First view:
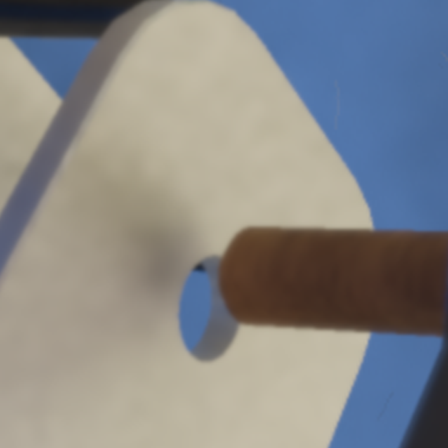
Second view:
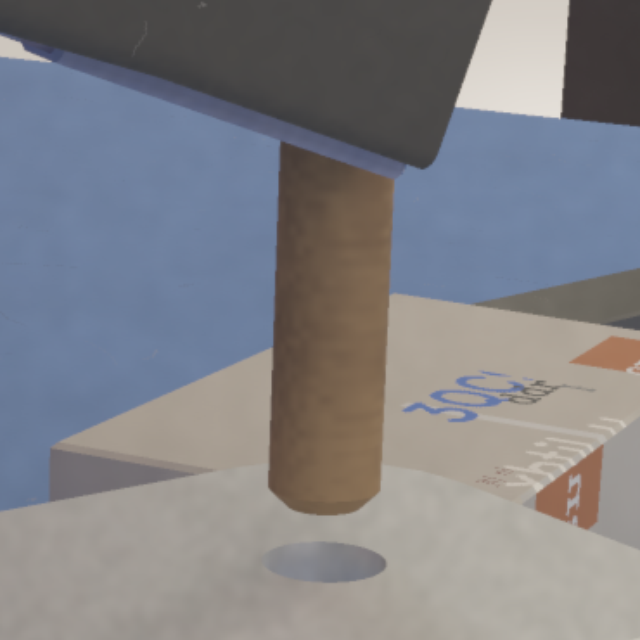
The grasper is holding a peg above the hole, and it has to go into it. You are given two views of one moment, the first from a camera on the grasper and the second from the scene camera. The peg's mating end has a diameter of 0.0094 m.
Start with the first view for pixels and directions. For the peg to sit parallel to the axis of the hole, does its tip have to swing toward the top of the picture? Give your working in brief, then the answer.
Tip at (237, 275)
20 mm back along its center line: (419, 282)
If it were straight, that would be at (421, 292)
The difference has a component of 9.0 px toward the top of the picture
At about 11.16 px/mm, that's 9.0 / 11.16 = 0.8 mm
Its rear end leans asin(0.8 / 20) = 2° that way, so its tip points toward the bottom of the picture
Final answer: yes
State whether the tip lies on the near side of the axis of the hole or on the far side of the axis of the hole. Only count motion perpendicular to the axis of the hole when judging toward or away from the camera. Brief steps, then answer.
The first view: tip at (237, 275), hole at (211, 308)
The second view: tip at (323, 505), hole at (324, 561)
Let g be the gap along the axis, d the offset away from the first view's camera, and s the offset downward in the first view
s ≈ -3.4 mm
In the first view it looks 2.0 mm out along the axis: 0.81 g + 0.58 d + 0.01 s = 2.0
In the second view it looks -0.3 mm across the axis (right is positive): 0.93 d - 0.36 s = -0.3
Solving: g = 3.7 mm, d = -1.6 mm
Final answer: near side
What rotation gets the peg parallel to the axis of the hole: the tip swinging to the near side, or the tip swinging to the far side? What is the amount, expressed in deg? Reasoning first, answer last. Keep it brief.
If it were straight, the peg would be seen about 55° from end-on
It's seen about 54° from end-on
Its rear end leans 55 - 54 = 1° to the near side, so its tip points to the far side
Final answer: 1° to the near side
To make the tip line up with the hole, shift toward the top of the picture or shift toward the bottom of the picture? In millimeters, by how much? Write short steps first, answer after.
Tip at (237, 275), hole at (211, 308)
Gap along the axis ≈ 3.7 mm
Pushed straight in, it lands at (205, 272)
Its miss has a component of 35.5 px toward the top of the picture
Scale that way ≈ 10.43 px/mm
Offset = 35.5 / 10.43 = 3.4 mm
Final answer: 3.4 mm down
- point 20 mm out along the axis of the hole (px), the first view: (391, 326)
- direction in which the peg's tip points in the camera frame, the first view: [-0.90, -0.01, 0.44]
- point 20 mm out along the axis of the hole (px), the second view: (335, 329)
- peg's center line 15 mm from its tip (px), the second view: (330, 331)
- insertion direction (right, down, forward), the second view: [-0.09, 0.96, 0.25]
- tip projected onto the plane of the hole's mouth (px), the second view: (321, 547)
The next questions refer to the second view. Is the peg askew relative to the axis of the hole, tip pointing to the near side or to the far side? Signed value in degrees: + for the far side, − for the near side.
-3
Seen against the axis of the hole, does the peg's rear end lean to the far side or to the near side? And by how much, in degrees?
3° to the far side
